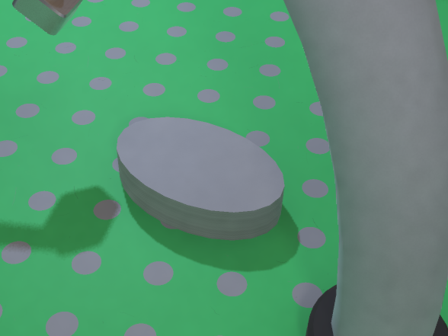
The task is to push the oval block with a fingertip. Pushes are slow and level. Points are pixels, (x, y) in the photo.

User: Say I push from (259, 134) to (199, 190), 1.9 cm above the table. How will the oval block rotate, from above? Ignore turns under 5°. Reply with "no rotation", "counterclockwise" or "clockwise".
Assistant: clockwise
